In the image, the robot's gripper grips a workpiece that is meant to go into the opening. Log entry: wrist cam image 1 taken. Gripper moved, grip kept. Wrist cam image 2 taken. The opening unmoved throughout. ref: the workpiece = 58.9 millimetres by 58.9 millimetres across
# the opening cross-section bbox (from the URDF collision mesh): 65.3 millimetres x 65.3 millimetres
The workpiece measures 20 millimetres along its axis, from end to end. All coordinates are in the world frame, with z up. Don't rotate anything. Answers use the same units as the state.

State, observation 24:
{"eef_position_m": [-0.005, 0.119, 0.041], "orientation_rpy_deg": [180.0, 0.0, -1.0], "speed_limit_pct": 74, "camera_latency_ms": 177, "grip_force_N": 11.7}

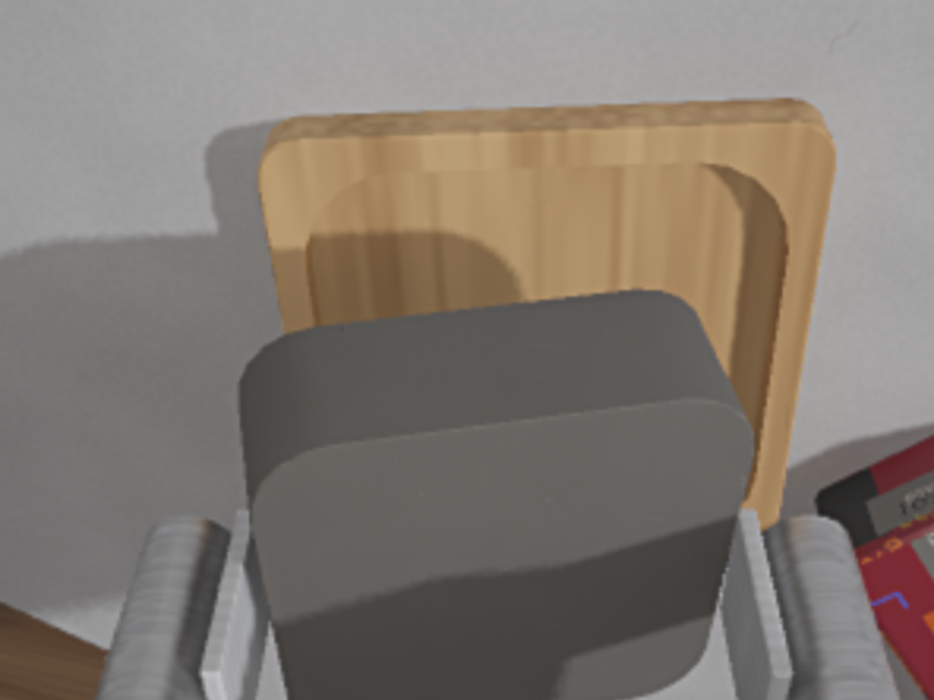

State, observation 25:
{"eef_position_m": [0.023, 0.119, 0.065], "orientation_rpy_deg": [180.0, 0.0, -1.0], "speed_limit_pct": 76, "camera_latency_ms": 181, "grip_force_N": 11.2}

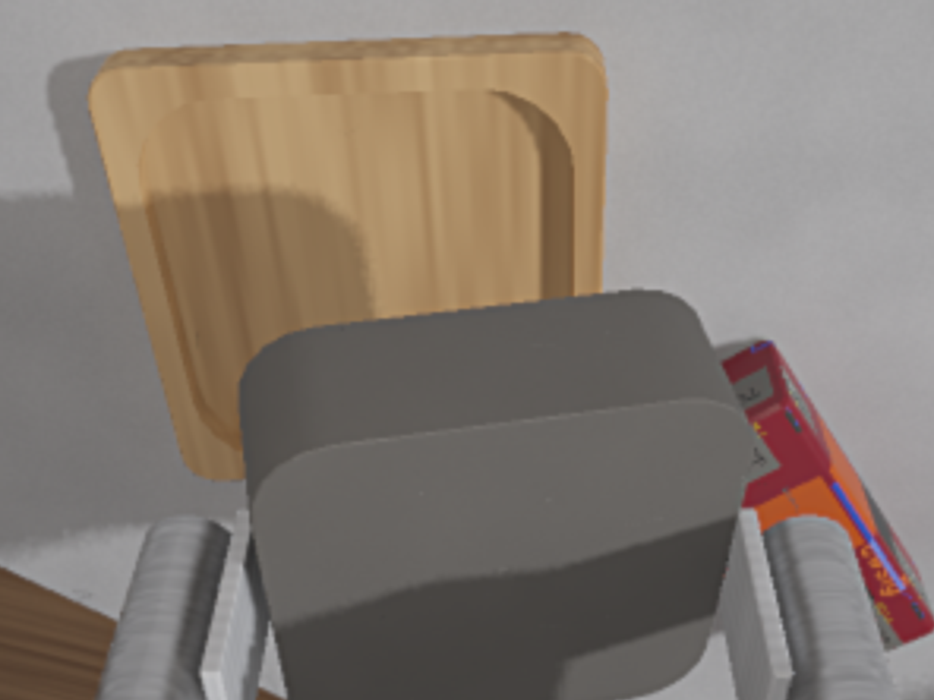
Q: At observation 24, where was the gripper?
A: [-0.005, 0.119, 0.041]
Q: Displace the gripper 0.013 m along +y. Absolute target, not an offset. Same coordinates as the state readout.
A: [0.023, 0.132, 0.065]
